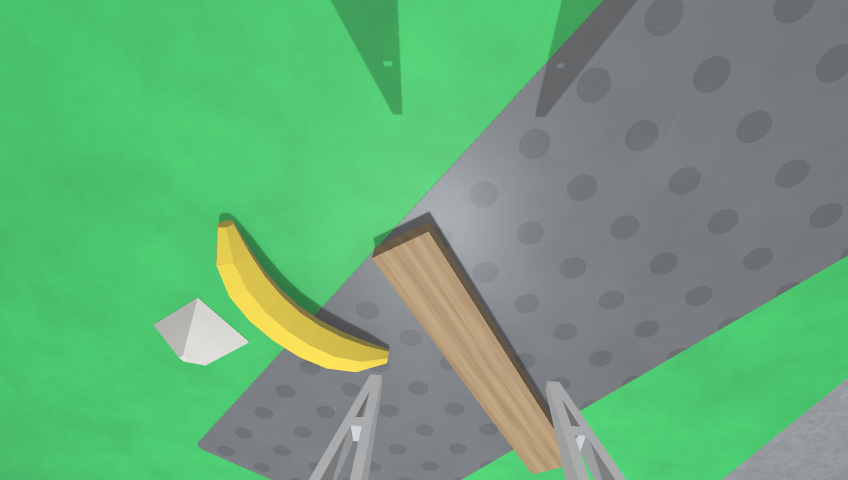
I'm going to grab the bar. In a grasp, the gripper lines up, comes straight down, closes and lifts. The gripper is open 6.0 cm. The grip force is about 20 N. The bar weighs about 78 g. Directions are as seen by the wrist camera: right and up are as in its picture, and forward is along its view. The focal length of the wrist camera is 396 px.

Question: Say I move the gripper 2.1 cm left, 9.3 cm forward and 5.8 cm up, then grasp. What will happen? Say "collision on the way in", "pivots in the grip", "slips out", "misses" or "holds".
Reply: slips out

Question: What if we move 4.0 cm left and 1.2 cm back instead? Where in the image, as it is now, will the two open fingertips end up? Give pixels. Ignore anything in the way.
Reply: (261, 390) and (437, 397)

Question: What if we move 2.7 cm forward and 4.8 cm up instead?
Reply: (388, 247) and (527, 251)

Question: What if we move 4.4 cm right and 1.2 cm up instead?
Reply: (501, 347) and (668, 352)

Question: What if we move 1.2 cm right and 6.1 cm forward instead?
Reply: (418, 337) and (533, 341)

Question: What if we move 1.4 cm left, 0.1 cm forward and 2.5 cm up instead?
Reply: (344, 309) and (506, 314)

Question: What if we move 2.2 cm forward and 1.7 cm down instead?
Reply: (387, 400) and (530, 406)

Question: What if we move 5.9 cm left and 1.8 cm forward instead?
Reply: (244, 364) and (389, 370)

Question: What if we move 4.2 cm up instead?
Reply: (382, 263) and (546, 268)
